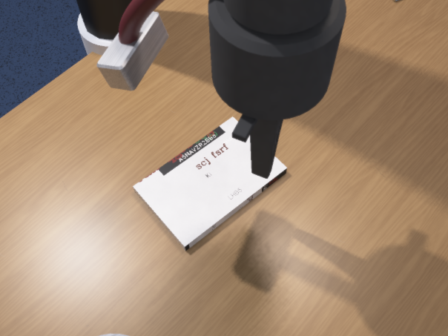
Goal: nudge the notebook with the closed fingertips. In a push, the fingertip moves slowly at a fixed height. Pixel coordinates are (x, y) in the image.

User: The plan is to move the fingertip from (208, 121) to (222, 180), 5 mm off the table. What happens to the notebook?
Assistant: It slides, and turns clockwise by about 25° (seen from above).
